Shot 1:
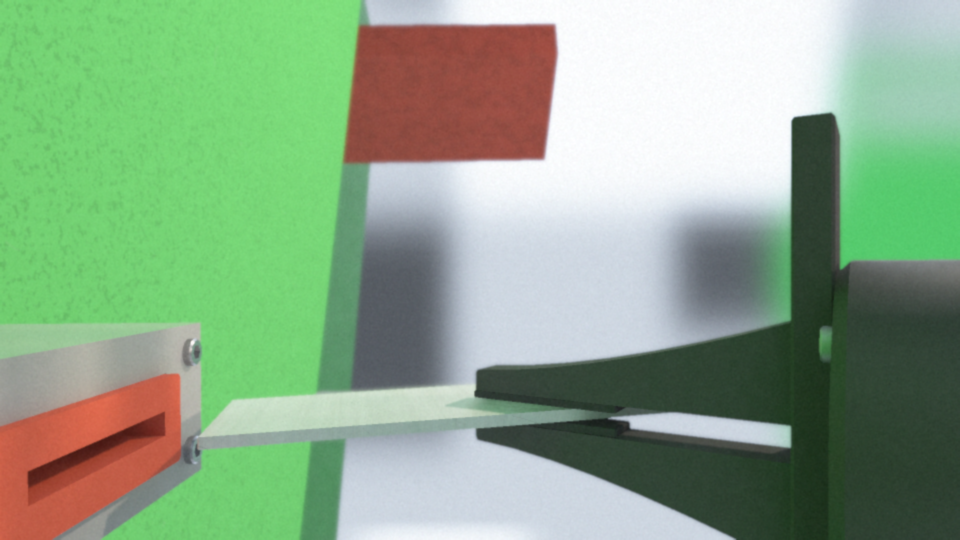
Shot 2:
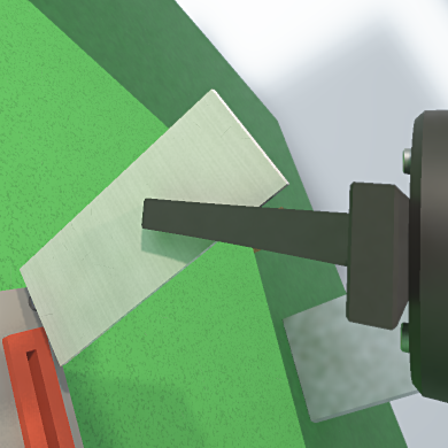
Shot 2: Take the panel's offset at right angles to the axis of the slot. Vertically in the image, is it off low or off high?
High

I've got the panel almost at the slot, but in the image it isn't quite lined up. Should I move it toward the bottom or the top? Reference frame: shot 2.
bottom

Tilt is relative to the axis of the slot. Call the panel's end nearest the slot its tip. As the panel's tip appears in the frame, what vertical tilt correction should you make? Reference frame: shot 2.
Tip tilted up

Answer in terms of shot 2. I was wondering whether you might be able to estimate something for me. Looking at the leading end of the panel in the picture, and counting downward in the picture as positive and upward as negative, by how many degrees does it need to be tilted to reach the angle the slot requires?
-12°

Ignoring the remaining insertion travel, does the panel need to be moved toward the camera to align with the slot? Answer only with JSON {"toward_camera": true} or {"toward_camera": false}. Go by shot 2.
{"toward_camera": true}

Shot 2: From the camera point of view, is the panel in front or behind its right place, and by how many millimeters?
Behind, 3.3 mm
